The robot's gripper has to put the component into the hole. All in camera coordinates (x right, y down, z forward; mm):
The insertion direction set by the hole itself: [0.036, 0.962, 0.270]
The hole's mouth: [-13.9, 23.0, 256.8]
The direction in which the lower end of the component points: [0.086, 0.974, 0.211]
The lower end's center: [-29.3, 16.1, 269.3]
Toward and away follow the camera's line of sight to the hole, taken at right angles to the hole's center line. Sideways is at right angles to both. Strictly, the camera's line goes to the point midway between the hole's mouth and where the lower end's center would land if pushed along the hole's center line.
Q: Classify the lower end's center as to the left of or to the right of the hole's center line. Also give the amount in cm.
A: Left, 1.39 cm
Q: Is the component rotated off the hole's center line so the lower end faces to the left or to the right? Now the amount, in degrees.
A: Right, 2.5 deg
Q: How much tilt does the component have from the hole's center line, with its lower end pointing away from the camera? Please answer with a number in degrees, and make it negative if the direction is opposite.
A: -3.7
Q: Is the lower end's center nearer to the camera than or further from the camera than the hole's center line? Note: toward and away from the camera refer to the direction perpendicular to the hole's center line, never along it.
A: Further
